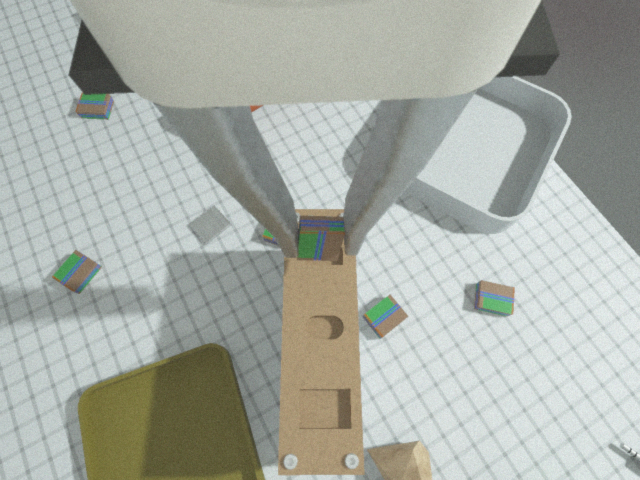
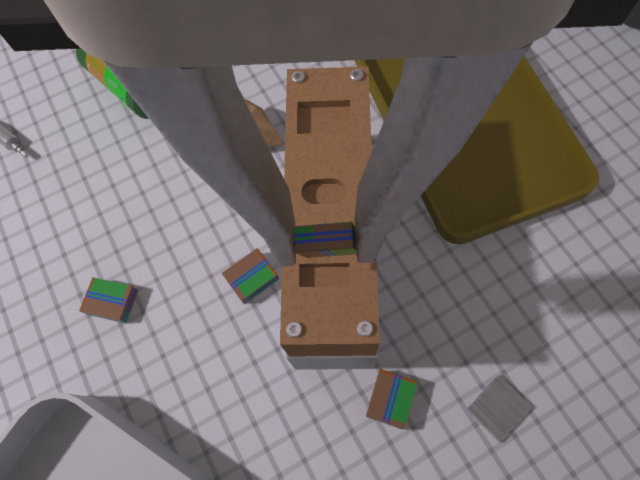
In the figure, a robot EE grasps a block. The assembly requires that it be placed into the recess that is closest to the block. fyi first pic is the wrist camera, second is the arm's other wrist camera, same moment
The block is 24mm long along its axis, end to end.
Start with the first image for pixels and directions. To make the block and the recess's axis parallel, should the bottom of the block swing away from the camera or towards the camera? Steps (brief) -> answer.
Bottom at (316, 253)
20 mm back along its center line: (321, 228)
If it were straight, that would be at (316, 238)
The difference has a component of 10.9 px away from the camera
At about 2.16 px/mm, that's 10.9 / 2.16 = 5.0 mm
Its rear end leans asin(5.0 / 20) = 14° that way, so its bottom points towards the camera
Final answer: Away
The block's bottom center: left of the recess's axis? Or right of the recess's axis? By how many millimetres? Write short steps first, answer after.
Bottom at (316, 253), recess at (323, 256)
Gap along the axis ≈ 20.9 mm
Pushed straight in, it lands at (316, 265)
Its miss has a component of 6.9 px left
Scale that way ≈ 1.89 px/mm
Offset = 6.9 / 1.89 = 3.7 mm
Final answer: 3.7 mm left
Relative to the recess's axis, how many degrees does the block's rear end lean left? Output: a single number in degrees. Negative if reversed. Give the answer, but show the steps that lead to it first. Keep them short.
Bottom at (316, 253)
20 mm back along its center line: (321, 228)
If it were straight, that would be at (316, 238)
The difference has a component of 4.4 px right
At about 2.32 px/mm, that's 4.4 / 2.32 = 1.9 mm
Its rear end leans asin(1.9 / 20) = 5° that way, so its bottom points left
Final answer: -5
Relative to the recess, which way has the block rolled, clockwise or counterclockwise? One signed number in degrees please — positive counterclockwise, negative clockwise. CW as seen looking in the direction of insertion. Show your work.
Across its bottom, its midline runs from (297, 253) to (335, 253)
Matched to the recess, that would run from (297, 252) to (335, 254)
So it's rolled about 2° counterclockwise
Final answer: 2
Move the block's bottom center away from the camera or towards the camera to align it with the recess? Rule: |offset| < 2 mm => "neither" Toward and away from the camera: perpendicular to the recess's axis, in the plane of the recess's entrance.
Away
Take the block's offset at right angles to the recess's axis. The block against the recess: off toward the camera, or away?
toward the camera
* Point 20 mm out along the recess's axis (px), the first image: (324, 243)
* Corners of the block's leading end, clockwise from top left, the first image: (297, 246), (335, 246), (336, 260), (297, 260)
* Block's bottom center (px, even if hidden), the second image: (332, 244)
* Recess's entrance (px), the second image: (324, 275)
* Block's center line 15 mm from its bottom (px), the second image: (326, 239)
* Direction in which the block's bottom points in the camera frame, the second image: [0.14, 0.10, 0.98]
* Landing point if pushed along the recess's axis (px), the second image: (333, 262)
